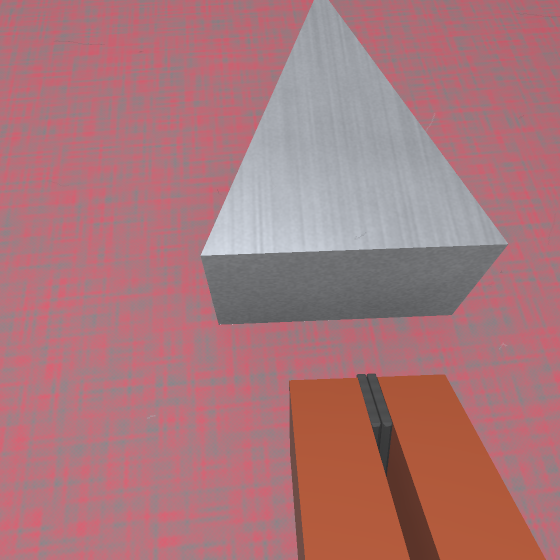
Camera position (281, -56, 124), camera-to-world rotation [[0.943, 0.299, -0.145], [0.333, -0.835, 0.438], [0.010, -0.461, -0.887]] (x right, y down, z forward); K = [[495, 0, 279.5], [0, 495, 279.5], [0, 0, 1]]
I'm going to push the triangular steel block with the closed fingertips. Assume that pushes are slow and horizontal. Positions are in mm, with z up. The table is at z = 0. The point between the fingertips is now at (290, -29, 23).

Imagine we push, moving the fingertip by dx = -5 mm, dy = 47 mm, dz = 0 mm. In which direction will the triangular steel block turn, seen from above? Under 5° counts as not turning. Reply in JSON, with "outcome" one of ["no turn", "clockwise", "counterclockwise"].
{"outcome": "counterclockwise"}

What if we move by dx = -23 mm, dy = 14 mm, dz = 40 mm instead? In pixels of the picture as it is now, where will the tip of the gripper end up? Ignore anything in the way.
(283, 209)

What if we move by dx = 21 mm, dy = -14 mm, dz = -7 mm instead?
(440, 521)
